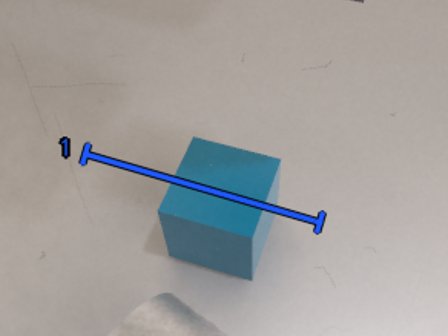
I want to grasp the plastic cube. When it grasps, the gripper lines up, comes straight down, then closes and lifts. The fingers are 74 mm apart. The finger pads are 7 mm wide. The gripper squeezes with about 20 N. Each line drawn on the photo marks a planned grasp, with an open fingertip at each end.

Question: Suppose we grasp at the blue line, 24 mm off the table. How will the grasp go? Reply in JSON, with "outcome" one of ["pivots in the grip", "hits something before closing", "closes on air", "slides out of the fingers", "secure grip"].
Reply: {"outcome": "secure grip"}
